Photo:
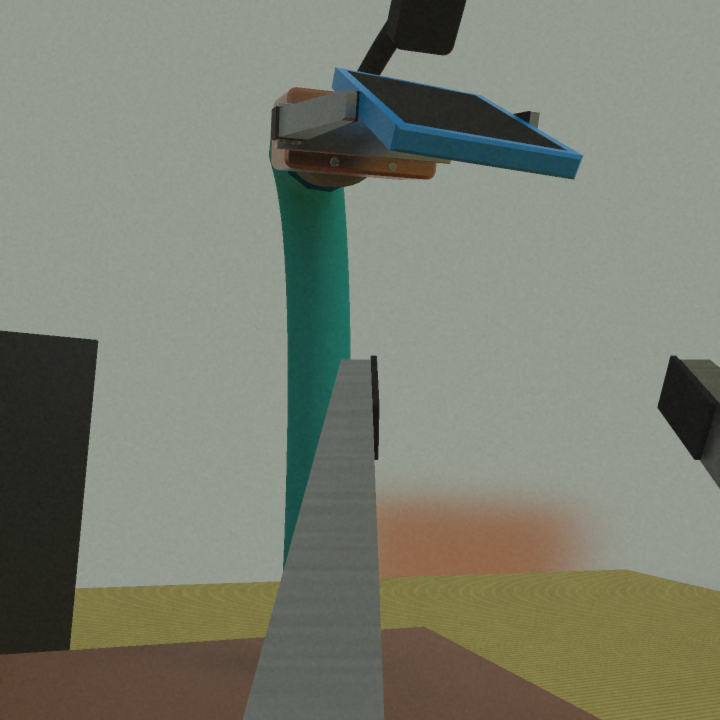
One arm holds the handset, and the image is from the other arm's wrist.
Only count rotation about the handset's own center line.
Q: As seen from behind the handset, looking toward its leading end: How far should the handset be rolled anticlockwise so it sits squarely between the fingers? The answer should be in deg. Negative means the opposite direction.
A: -3
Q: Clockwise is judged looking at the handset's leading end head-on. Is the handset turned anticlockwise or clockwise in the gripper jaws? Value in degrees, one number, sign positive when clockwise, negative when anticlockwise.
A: 3
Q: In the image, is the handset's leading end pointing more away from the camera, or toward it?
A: Toward
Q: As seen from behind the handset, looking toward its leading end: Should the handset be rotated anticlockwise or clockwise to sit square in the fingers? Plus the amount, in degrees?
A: Clockwise, 3°
